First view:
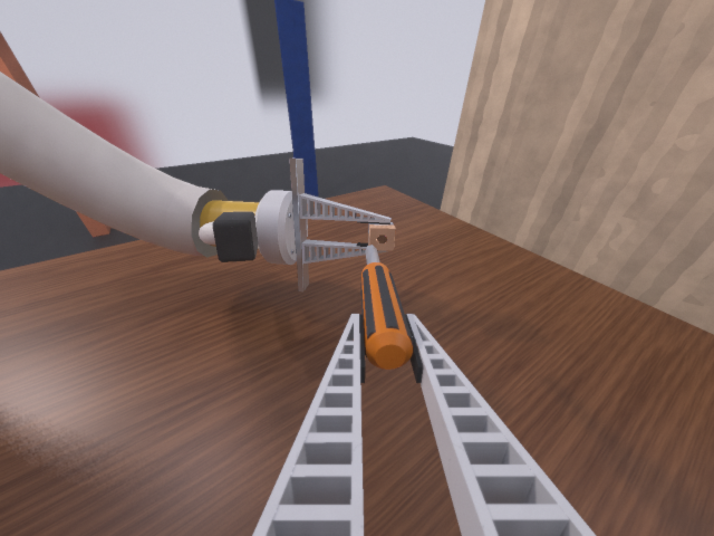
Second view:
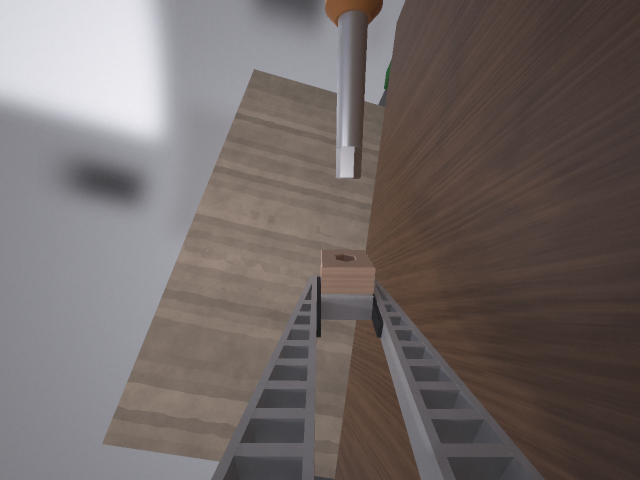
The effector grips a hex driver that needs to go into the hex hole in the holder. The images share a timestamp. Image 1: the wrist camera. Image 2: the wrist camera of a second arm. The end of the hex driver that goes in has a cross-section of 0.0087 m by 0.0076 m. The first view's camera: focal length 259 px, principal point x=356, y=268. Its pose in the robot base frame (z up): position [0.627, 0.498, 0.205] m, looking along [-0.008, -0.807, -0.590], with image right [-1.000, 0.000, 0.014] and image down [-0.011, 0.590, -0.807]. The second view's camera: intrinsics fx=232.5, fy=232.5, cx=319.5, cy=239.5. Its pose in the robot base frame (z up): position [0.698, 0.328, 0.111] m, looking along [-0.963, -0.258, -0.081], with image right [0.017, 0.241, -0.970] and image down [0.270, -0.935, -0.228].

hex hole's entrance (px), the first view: x=382, y=239
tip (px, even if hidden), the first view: x=370, y=249
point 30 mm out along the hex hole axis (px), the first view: x=385, y=250
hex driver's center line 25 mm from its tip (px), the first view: x=373, y=261
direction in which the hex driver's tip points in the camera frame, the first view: [-0.01, -0.38, 0.93]
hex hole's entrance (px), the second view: x=345, y=257
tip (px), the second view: x=348, y=178
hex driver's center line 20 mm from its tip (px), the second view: x=350, y=114
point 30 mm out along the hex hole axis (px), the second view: x=348, y=186
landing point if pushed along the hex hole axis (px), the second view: x=344, y=267
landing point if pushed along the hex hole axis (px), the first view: x=368, y=237
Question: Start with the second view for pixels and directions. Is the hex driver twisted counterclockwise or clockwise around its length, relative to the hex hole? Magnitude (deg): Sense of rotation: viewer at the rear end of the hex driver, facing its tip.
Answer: 16 degrees counterclockwise
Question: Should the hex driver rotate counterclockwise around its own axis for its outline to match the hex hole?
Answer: no
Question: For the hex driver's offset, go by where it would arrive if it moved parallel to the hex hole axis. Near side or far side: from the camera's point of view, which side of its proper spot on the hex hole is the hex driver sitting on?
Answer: Near side
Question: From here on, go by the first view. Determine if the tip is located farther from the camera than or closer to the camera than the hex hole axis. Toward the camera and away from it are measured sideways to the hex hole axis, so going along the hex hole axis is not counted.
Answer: closer
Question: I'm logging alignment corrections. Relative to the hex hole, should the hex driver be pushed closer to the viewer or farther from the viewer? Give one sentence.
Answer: It should be pushed farther from the viewer.
